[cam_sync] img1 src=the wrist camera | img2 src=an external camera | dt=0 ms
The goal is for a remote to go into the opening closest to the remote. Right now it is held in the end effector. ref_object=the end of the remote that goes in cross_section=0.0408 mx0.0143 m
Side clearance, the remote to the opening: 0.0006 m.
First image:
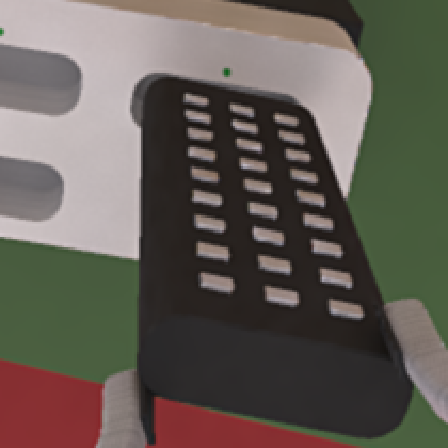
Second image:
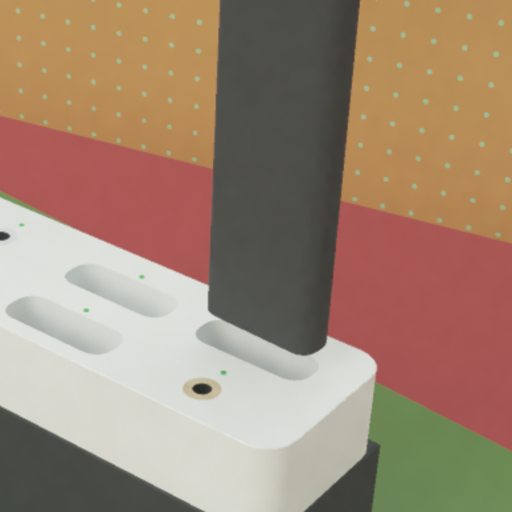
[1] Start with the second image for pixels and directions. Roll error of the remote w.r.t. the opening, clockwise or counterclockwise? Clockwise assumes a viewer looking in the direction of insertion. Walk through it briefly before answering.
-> Across its tip, its midline runs from (215, 302) to (319, 350)
Matched to the opening, that would run from (213, 303) to (320, 349)
So it's rolled about 3° clockwise
Final answer: clockwise
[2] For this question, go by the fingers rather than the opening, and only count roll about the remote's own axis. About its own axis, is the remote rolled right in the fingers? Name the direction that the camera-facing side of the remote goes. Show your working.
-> Across its tip, its midline runs from (215, 302) to (319, 350)
Square in the fingers, that would run from (202, 316) to (330, 334)
So it's rolled about 28° left
Final answer: no
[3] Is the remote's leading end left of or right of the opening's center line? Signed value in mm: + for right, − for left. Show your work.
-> Tip at (266, 325), opening at (256, 349)
Gap along the axis ≈ 8.5 mm
Pushed straight in, it lands at (264, 348)
Its miss has a component of 7.9 px right
Scale that way ≈ 3.25 px/mm
Offset = 7.9 / 3.25 = 2.4 mm
Final answer: +2.4
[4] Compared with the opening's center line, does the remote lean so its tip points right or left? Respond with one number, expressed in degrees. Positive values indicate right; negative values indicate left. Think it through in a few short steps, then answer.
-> Tip at (266, 325)
50 mm back along its center line: (276, 178)
If it were straight, that would be at (276, 178)
The difference has a component of 0.6 px left
At about 3.51 px/mm, that's 0.6 / 3.51 = 0.2 mm
Its rear end leans asin(0.2 / 50) = 0° that way
Final answer: 0
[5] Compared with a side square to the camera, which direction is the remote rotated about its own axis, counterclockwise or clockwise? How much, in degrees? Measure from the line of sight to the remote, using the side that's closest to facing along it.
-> 36° clockwise
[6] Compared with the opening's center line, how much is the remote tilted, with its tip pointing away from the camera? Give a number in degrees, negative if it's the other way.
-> 0
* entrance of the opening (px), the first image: (218, 113)
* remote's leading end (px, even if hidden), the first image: (228, 118)
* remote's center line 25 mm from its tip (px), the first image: (235, 153)
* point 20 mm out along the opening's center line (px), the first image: (222, 139)
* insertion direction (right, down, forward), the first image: [-0.01, -0.33, 0.94]
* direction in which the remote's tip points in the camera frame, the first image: [-0.01, -0.34, 0.94]
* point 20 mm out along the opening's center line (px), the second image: (260, 293)
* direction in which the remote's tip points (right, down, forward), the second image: [-0.06, 0.84, 0.54]
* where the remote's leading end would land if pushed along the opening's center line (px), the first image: (226, 108)
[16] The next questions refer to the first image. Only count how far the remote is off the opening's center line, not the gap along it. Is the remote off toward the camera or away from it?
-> toward
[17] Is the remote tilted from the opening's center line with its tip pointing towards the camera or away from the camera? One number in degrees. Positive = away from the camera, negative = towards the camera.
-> -1
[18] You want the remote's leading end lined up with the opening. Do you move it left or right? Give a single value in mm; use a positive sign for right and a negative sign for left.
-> -2.3
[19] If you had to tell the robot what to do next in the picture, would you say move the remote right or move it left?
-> I'd say move it left.
